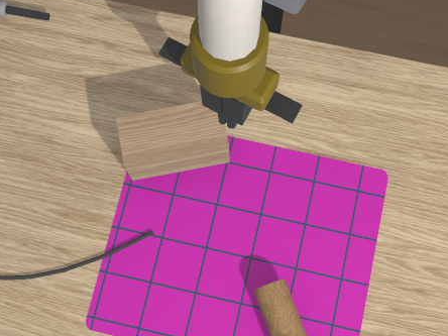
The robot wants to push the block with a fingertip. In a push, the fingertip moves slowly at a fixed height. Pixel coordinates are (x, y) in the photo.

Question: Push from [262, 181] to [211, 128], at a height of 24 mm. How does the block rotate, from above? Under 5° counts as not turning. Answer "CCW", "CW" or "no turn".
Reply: CCW
